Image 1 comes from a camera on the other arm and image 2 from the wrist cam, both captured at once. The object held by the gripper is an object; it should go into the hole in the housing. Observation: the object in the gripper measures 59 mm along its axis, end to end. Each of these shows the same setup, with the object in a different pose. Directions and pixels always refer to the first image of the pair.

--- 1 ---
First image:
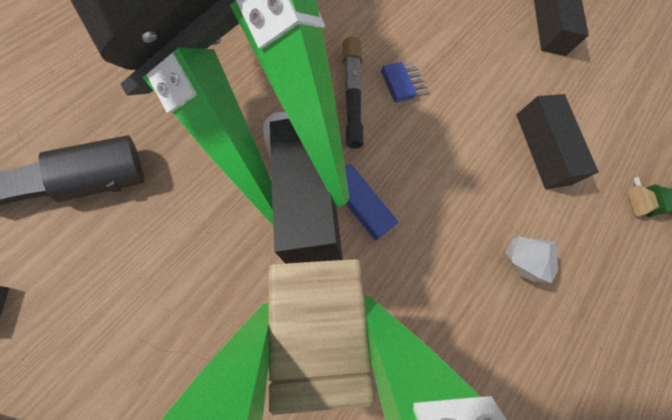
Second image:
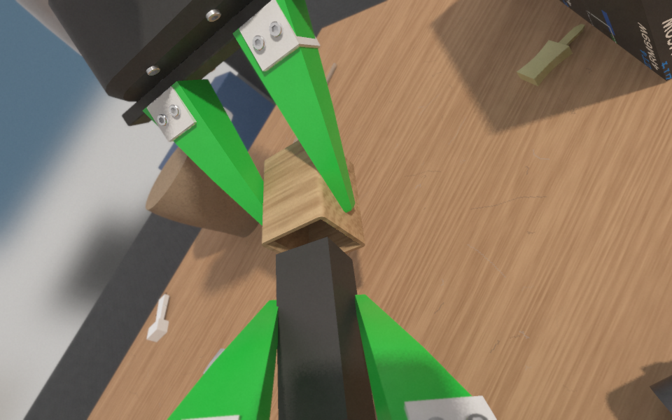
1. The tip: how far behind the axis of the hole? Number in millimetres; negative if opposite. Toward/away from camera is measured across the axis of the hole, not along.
-1.9
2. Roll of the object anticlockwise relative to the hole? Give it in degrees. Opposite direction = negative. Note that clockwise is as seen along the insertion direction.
-9

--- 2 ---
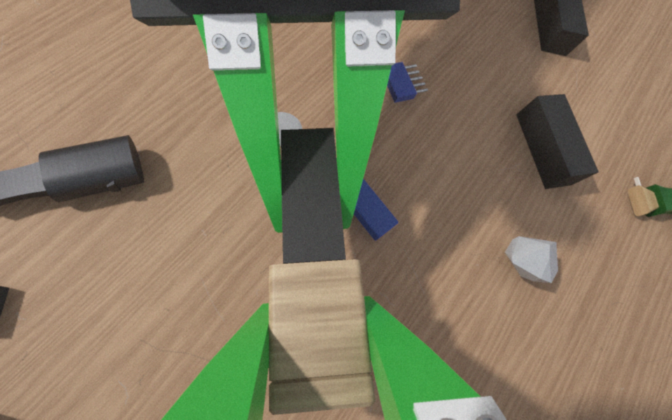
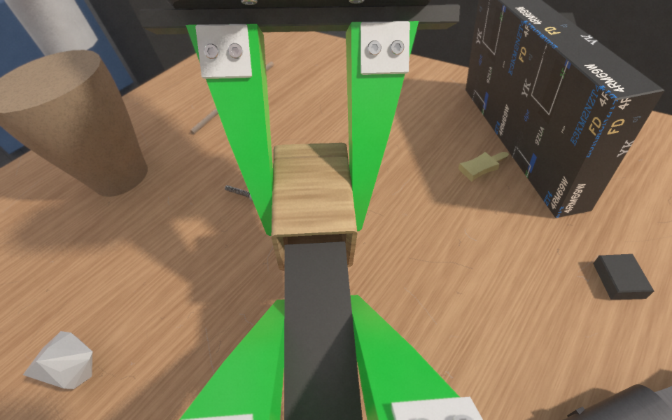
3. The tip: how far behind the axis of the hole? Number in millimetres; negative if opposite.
0.0
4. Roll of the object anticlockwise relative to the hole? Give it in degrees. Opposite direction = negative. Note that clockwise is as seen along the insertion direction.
0
